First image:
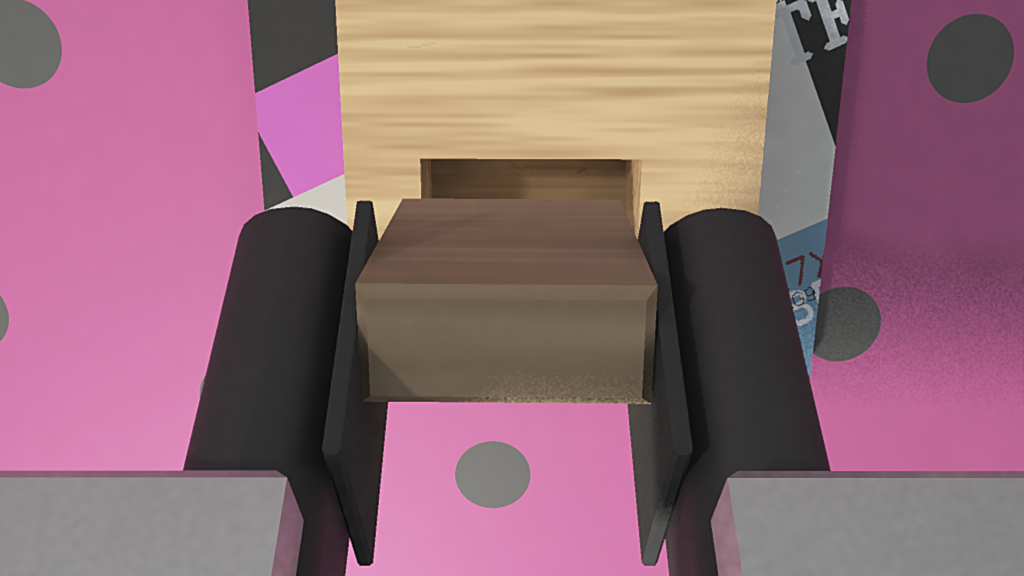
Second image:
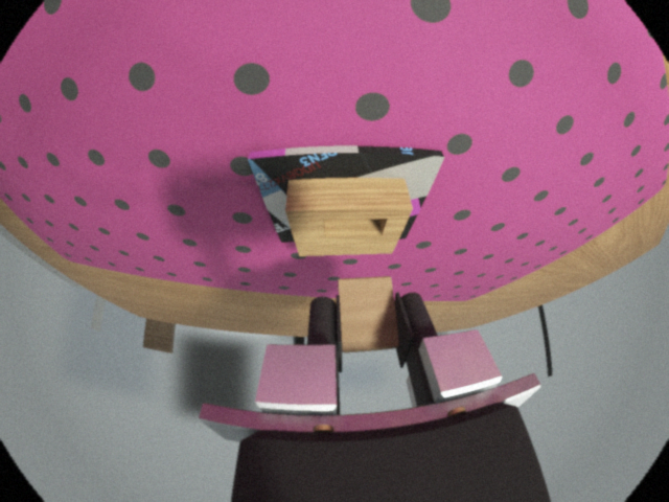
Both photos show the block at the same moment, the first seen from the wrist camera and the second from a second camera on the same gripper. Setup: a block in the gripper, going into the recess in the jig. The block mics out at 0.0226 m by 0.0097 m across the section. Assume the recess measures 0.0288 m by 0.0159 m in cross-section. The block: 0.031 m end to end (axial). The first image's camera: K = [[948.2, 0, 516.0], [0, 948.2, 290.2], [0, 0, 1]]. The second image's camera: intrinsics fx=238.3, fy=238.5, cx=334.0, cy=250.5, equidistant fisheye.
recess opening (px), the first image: (530, 218)
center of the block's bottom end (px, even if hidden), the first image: (511, 241)
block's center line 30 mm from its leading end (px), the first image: (506, 344)
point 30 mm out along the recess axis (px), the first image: (536, 288)
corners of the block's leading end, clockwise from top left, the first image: (412, 204), (610, 206), (607, 278), (414, 276)
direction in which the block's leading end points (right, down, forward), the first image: [0.01, -0.31, 0.95]
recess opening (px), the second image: (354, 228)
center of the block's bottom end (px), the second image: (363, 280)
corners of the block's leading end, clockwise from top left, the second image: (340, 278), (388, 276), (385, 281), (340, 284)
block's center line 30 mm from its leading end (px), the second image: (369, 348)
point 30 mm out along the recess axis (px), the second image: (359, 290)
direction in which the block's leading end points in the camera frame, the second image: [-0.04, -0.90, 0.44]
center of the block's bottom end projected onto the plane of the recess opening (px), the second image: (359, 232)
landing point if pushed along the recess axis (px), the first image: (510, 192)
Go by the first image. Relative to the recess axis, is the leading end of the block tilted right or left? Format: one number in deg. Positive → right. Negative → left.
1
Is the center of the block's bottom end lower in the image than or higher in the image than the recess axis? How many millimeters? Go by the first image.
higher, 4 mm
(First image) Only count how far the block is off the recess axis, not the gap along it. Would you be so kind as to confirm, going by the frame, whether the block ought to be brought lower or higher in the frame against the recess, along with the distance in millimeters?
Lower, 4 mm
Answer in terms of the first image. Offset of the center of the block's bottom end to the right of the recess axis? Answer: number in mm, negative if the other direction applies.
-3
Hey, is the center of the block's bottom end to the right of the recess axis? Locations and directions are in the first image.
no
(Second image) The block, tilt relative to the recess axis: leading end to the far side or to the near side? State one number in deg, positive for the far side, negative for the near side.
0
